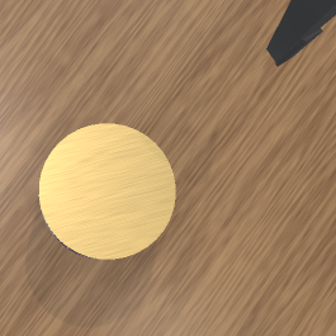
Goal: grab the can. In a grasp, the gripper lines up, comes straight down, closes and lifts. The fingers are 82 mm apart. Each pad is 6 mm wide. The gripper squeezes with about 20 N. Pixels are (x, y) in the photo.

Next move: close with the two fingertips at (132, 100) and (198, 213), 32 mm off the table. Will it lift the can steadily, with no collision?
No
